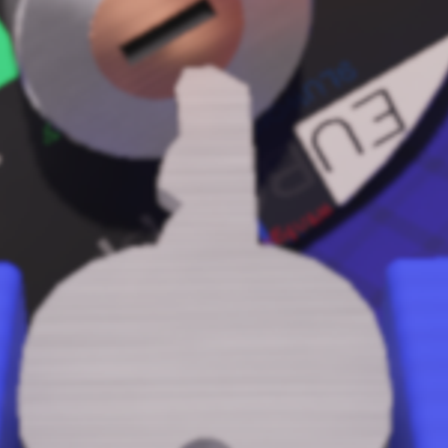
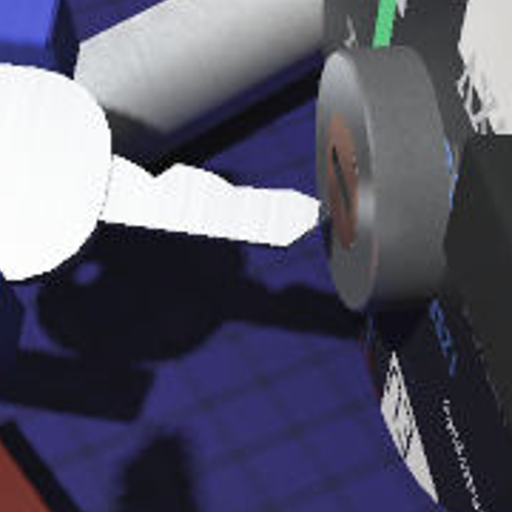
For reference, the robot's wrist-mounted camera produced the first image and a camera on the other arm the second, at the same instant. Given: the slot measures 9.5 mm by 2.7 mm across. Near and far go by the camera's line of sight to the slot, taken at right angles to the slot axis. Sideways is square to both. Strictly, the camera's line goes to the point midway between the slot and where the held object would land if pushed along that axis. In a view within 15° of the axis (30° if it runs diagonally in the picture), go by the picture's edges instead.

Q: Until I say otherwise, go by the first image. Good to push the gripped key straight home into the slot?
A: No. Swing the gripped key's back end 16° right, pivoting on its tip. Twist it 25° counterclockwise, as seen from its back end. Shift the gripped key 0.7 mm left and 4.7 mm to the near side. Then slide it straight in.
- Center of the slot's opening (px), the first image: x=168, y=30
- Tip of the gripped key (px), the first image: x=199, y=76
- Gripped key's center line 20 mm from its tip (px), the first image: x=202, y=223
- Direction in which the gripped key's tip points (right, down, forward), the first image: [0.00, -0.57, 0.82]
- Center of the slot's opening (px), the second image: x=341, y=181
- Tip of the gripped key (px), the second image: x=318, y=215
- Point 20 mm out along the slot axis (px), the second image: x=158, y=193
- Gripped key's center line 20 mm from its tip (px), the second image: x=141, y=191
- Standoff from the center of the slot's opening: 2.2 mm
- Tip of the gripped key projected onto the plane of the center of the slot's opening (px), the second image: x=338, y=213
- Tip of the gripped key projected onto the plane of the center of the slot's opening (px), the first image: x=193, y=64
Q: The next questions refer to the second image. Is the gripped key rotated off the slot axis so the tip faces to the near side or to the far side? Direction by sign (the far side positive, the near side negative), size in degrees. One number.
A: -11
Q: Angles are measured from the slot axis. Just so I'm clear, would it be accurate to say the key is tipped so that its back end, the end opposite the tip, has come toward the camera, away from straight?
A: No
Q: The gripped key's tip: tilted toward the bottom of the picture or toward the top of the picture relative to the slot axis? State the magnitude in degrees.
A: 11° down
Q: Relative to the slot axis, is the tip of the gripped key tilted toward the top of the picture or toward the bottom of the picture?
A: Down
